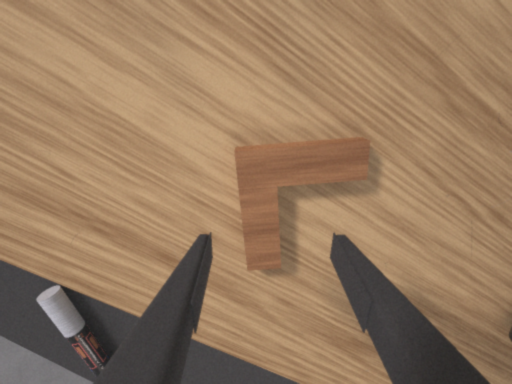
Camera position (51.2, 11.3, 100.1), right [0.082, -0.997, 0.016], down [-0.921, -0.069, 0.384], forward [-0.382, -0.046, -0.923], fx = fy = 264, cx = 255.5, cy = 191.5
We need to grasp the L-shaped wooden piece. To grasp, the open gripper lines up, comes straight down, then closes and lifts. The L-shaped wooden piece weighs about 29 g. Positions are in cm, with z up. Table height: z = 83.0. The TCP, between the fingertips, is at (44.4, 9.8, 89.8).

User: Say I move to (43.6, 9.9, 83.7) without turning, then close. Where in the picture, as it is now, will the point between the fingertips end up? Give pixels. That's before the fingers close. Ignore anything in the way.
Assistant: (262, 203)

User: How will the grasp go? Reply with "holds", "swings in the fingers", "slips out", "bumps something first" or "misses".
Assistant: holds

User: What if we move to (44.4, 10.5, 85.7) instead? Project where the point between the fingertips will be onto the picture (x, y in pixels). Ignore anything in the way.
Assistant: (254, 204)

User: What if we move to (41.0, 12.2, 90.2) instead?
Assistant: (216, 304)

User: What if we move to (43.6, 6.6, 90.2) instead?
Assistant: (339, 267)
